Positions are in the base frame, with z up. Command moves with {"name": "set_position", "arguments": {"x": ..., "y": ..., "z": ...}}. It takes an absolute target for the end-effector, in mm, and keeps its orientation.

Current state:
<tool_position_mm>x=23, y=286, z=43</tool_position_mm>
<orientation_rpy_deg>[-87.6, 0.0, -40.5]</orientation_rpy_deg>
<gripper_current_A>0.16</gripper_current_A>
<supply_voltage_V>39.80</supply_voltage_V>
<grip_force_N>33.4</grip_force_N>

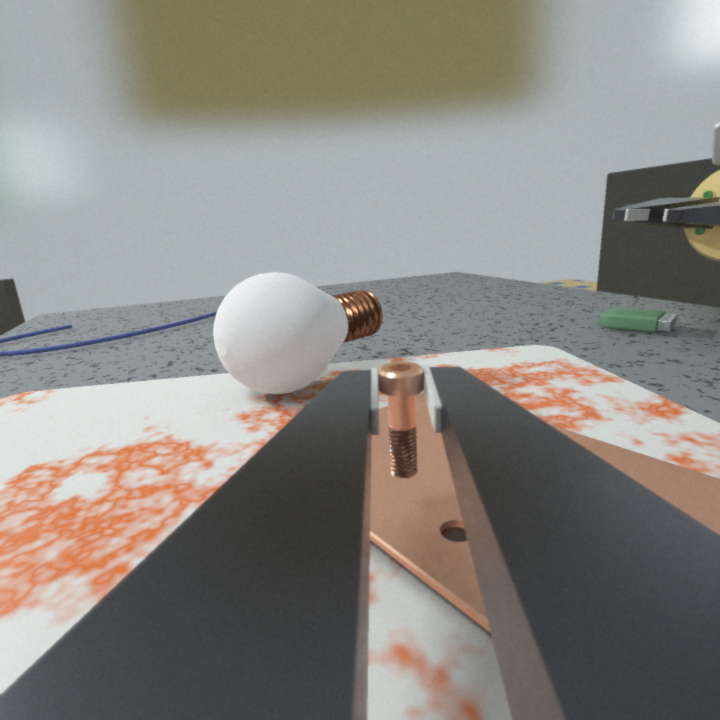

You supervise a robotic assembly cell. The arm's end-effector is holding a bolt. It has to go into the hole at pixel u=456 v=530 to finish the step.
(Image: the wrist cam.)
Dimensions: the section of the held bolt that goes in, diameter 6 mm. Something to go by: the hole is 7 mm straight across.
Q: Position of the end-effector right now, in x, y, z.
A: x=23, y=286, z=43
